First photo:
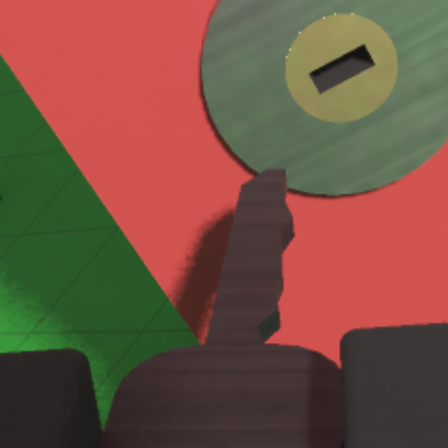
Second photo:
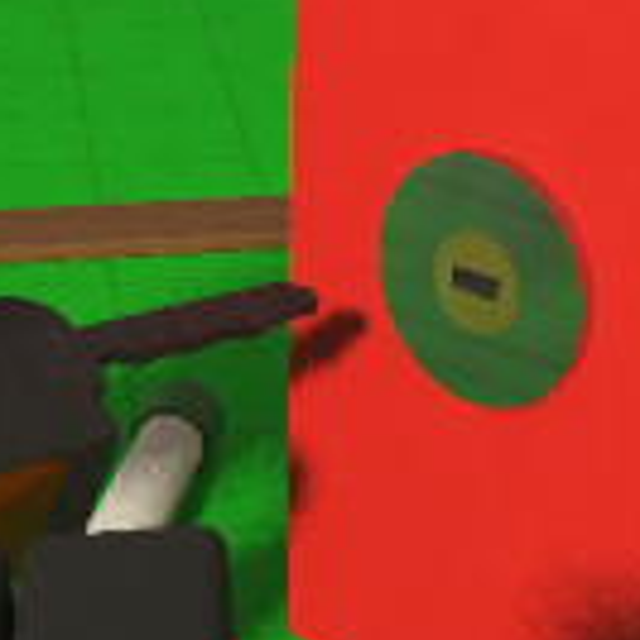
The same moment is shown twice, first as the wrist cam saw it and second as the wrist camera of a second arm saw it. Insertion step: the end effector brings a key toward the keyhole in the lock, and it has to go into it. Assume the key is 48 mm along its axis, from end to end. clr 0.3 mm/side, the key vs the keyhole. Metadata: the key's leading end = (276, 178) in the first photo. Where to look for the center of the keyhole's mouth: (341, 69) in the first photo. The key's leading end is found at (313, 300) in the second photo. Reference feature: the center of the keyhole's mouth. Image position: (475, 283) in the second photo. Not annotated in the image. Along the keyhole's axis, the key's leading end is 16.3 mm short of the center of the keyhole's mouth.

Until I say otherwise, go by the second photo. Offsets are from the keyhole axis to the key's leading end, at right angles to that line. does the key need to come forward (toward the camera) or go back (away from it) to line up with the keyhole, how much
forward, 8 mm

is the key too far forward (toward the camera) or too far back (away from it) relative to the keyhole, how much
too far back, 8 mm

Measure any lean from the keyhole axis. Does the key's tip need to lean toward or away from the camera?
It needs to lean away from the camera.

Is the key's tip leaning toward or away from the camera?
It's leaning toward the camera.

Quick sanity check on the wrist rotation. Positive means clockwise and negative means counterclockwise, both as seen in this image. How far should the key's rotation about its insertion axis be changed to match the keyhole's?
-23°

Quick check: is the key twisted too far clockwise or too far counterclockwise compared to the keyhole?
clockwise

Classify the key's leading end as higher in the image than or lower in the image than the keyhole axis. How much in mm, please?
Higher, 5 mm

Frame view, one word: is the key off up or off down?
up

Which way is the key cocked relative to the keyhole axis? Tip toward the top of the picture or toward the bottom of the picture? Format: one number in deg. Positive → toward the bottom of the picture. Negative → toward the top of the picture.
7
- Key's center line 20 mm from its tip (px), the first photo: (254, 294)
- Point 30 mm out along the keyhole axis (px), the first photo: (387, 193)
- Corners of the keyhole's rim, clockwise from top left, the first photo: (308, 73), (364, 43), (375, 64), (319, 94)
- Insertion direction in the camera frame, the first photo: [-0.15, -0.55, 0.82]
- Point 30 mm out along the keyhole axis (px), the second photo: (294, 359)
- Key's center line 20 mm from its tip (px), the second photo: (160, 337)
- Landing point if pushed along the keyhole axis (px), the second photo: (409, 262)
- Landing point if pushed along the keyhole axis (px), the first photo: (261, 113)

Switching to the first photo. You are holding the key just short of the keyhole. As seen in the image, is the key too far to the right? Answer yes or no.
No

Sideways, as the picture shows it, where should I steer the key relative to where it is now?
Further right
